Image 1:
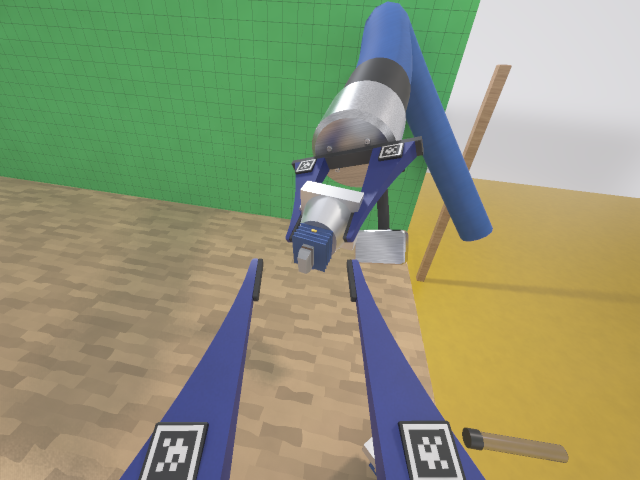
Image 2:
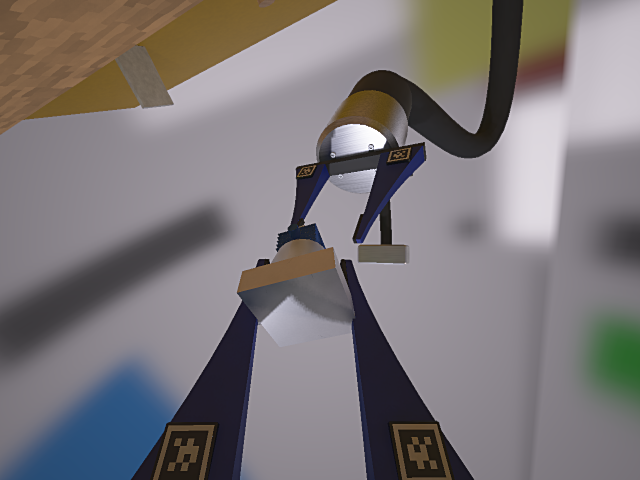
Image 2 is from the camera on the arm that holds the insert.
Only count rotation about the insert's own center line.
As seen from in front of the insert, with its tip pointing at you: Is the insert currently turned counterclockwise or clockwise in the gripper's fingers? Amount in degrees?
clockwise, 20.0°
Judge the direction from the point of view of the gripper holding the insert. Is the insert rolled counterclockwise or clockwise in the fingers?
counterclockwise
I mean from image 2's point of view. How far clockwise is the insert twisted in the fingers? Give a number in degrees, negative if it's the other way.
-20.0
